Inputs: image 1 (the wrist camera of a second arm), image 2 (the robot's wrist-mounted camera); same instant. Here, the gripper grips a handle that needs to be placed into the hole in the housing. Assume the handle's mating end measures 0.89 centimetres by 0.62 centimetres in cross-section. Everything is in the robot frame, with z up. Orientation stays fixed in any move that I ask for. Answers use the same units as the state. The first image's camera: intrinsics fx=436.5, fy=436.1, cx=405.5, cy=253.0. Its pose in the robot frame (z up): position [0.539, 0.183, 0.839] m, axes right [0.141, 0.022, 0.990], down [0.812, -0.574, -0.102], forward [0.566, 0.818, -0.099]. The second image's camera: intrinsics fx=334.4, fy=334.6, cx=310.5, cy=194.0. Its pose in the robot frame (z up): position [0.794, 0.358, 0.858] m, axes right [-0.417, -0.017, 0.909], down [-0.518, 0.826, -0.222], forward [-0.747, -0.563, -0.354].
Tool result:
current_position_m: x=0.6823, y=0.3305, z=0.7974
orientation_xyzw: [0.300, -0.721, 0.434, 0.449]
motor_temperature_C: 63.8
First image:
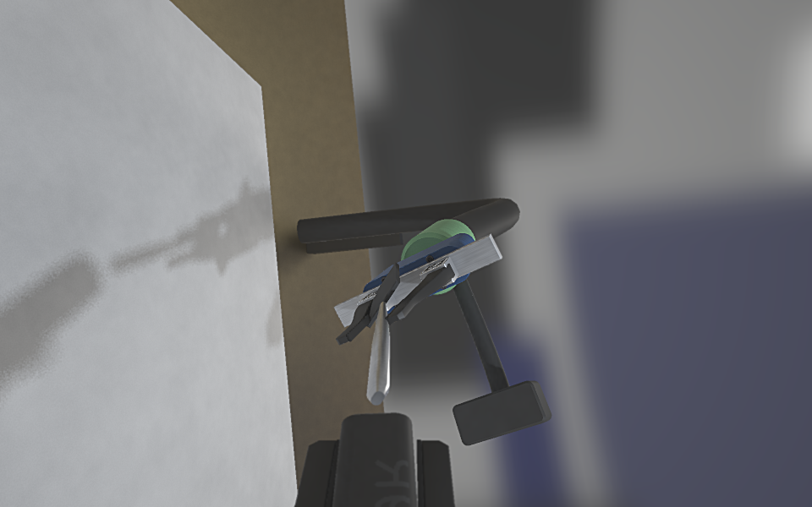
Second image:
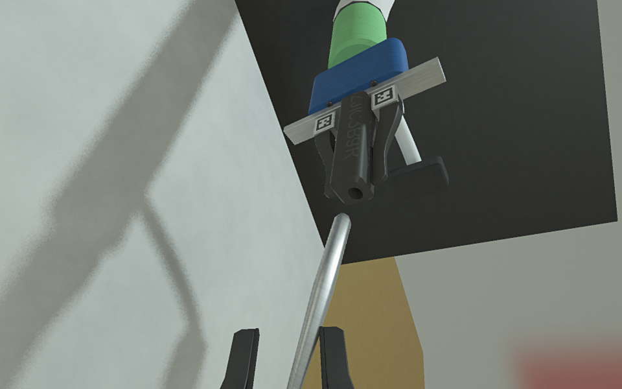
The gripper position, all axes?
x=0.6823, y=0.3305, z=0.7974
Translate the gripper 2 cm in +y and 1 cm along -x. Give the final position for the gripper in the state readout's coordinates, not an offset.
x=0.6723, y=0.3505, z=0.7974
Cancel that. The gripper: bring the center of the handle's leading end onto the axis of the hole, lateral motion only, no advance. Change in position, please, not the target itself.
x=-0.0048, y=0.0008, z=0.0032
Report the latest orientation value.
[0.300, -0.721, 0.434, 0.449]
